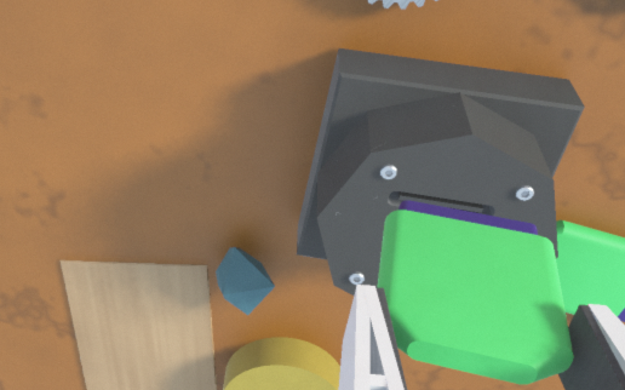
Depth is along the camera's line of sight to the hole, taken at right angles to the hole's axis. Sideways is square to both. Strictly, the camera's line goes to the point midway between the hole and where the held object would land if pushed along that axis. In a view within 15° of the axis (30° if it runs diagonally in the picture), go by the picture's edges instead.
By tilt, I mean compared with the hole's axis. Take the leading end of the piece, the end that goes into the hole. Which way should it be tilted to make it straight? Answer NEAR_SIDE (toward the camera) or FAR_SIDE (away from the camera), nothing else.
NEAR_SIDE

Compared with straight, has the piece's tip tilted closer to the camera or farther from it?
Farther from the camera.

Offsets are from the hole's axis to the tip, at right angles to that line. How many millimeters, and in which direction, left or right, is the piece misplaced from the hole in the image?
5.0 mm, right

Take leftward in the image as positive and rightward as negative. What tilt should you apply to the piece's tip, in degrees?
6°

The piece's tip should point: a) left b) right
a

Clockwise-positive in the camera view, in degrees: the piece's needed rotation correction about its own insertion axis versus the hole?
2°

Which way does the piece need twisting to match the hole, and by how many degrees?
Clockwise, 2°

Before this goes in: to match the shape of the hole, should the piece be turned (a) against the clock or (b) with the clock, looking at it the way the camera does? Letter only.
b

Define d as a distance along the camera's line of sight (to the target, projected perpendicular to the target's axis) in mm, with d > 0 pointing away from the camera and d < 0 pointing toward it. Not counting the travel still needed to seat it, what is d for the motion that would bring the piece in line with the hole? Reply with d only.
25.4

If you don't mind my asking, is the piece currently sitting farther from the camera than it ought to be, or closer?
closer

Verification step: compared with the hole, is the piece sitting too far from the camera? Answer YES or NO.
NO
